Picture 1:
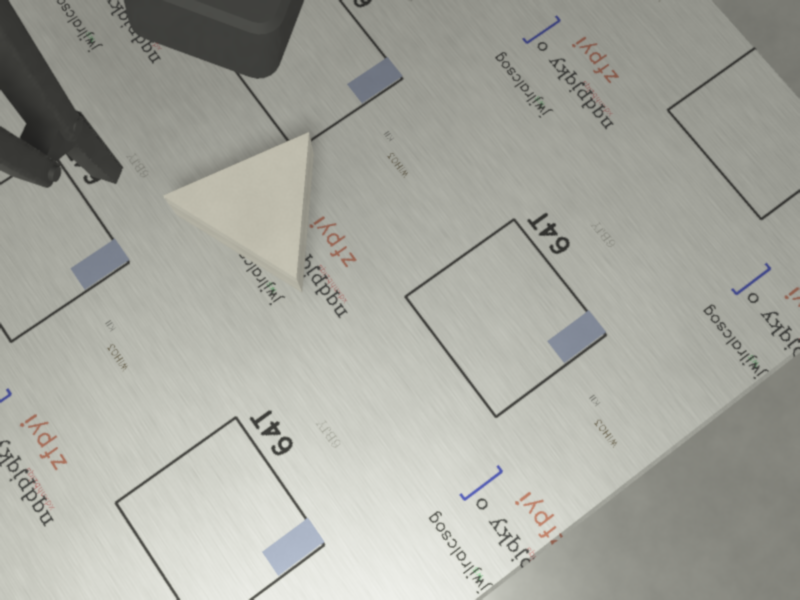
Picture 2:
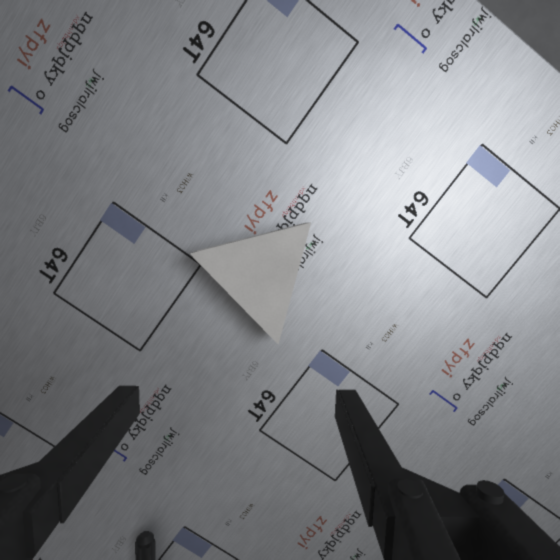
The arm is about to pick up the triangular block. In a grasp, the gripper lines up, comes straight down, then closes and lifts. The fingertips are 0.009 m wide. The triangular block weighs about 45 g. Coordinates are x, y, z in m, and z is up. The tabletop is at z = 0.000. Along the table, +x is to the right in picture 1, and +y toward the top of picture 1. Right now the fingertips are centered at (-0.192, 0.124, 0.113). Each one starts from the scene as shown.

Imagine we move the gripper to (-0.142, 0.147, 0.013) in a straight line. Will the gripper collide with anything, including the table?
Yes

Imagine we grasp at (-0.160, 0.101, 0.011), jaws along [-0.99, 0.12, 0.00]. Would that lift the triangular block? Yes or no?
No
